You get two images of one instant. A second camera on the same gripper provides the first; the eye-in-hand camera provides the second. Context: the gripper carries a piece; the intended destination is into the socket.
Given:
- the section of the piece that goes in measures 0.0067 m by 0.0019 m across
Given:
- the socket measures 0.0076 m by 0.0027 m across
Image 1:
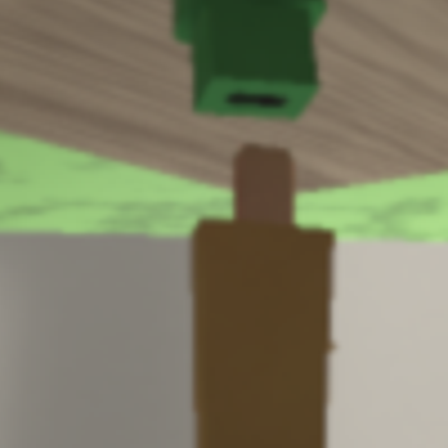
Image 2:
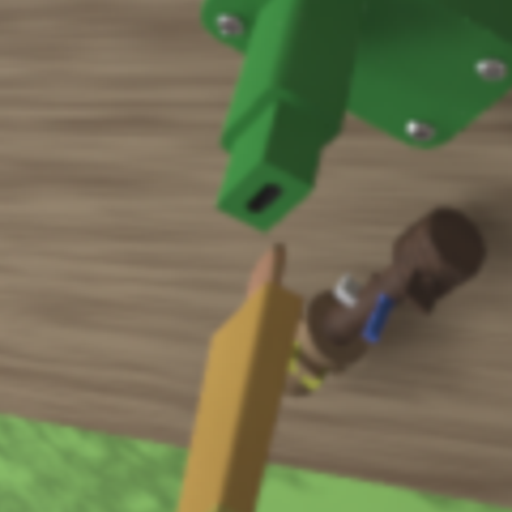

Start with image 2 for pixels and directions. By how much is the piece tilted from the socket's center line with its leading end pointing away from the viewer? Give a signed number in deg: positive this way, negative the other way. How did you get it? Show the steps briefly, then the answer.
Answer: Leading end at (271, 254)
30 mm back along its center line: (220, 492)
If it were straight, that would be at (212, 504)
The difference has a component of 11.8 px toward the viewer
At about 4.26 px/mm, that's 11.8 / 4.26 = 2.8 mm
Its back end leans asin(2.8 / 30) = 5° that way, so its leading end points away from the viewer
Answer: 5
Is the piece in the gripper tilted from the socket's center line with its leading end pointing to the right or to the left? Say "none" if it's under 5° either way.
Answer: none
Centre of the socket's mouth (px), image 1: (257, 100)
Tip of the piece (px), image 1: (264, 148)
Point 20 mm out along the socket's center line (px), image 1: (272, 270)
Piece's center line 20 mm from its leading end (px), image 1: (262, 335)
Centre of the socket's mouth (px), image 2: (263, 198)
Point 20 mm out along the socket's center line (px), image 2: (227, 340)
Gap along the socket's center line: 7.5 mm
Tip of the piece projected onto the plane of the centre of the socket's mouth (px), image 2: (283, 205)
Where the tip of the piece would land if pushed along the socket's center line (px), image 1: (259, 88)
